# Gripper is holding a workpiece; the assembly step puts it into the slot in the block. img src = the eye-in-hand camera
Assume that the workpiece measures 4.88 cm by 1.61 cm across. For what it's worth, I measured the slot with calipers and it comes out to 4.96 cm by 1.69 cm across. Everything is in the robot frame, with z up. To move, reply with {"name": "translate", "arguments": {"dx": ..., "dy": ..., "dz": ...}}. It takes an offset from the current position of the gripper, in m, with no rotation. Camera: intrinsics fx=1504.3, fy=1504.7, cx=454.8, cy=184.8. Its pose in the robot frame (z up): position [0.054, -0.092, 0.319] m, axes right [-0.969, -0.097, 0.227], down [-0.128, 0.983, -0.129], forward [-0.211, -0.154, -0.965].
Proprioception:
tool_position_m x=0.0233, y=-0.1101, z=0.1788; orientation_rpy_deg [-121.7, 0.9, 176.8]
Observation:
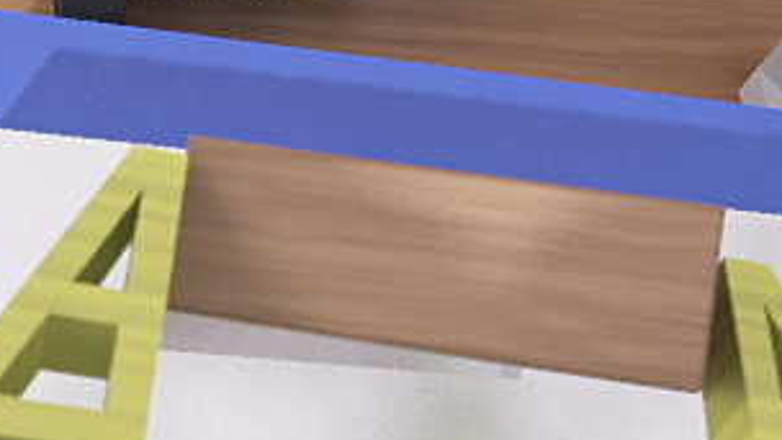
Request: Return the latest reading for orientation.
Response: [-121.7, 0.9, 176.8]
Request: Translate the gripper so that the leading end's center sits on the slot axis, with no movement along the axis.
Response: {"name": "translate", "arguments": {"dx": 0.0049, "dy": 0.0002, "dz": 0.0000}}
